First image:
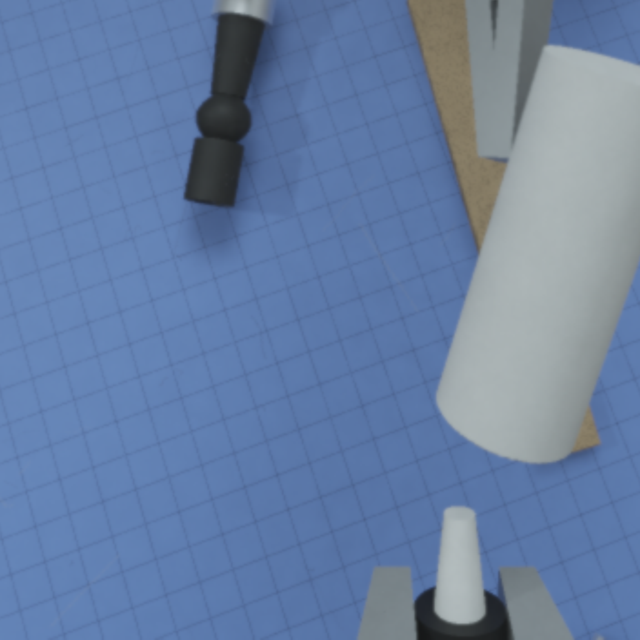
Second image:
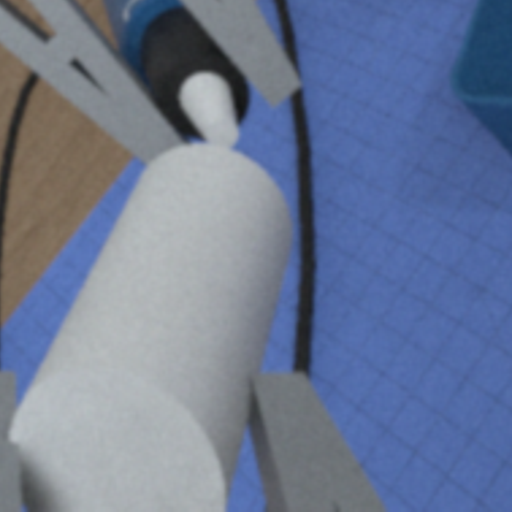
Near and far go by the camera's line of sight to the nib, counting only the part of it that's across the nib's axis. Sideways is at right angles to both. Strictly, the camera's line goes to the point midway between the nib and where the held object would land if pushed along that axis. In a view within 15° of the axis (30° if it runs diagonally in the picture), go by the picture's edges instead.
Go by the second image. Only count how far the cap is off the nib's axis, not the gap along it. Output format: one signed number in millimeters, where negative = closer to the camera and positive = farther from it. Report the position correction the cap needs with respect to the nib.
-3

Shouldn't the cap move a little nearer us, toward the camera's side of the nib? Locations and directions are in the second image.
Yes

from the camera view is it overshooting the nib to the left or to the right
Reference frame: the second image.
to the left

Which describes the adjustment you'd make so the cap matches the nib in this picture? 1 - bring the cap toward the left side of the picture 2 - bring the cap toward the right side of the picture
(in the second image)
2

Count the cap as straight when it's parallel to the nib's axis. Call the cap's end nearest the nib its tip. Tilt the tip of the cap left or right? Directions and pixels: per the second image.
Left

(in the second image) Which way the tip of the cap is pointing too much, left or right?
It points too much to the right.
